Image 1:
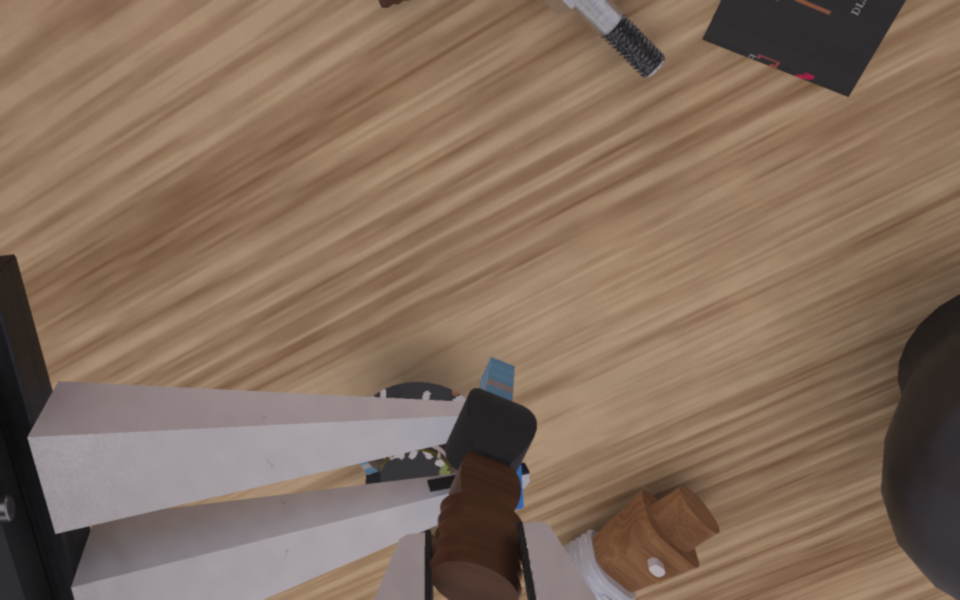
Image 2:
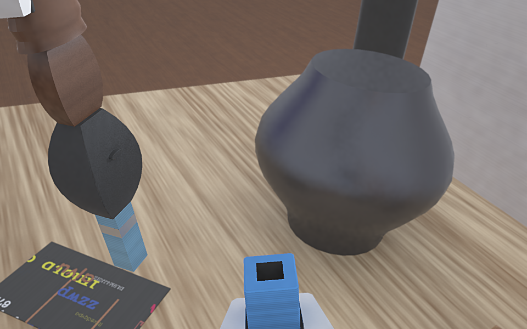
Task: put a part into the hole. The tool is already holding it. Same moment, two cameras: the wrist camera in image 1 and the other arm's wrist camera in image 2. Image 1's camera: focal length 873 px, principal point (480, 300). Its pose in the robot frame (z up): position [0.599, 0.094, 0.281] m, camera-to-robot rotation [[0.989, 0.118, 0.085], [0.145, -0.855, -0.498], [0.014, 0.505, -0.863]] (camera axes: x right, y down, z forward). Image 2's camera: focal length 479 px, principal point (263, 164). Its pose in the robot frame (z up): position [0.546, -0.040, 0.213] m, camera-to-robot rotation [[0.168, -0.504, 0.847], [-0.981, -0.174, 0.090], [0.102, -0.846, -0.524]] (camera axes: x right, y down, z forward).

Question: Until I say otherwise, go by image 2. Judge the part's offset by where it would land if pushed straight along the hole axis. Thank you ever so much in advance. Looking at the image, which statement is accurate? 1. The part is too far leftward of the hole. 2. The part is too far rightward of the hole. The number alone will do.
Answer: 1

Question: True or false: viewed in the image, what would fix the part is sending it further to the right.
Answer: True

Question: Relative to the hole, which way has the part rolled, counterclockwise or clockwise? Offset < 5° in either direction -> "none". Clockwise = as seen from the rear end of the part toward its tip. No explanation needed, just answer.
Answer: clockwise

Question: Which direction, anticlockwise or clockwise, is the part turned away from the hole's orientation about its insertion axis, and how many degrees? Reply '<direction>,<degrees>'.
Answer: clockwise,27

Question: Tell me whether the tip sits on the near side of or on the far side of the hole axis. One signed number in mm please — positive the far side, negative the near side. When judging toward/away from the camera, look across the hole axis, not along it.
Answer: 7.4

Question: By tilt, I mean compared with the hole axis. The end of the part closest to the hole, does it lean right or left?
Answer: It leans right.

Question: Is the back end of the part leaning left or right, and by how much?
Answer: Left, 2°

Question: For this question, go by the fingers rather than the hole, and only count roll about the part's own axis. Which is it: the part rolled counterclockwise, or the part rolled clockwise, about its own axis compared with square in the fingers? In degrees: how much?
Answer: 27° clockwise

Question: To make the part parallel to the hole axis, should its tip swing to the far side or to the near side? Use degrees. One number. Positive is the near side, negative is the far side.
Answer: 7

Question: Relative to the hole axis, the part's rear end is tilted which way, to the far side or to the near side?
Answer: near side
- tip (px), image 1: (497, 371)
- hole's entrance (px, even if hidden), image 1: (496, 489)
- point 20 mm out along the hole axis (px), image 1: (503, 545)
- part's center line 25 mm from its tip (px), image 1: (491, 431)
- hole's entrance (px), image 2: (269, 270)
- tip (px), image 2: (131, 261)
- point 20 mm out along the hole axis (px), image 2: (263, 194)
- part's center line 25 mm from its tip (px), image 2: (99, 170)
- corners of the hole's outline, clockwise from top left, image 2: (256, 263), (282, 260), (284, 279), (256, 281)
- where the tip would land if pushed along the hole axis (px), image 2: (135, 275)
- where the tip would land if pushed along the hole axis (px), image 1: (496, 362)

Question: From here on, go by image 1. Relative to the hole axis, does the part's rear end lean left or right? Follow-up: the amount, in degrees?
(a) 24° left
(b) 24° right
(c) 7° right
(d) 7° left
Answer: d

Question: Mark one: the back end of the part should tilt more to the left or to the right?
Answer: right
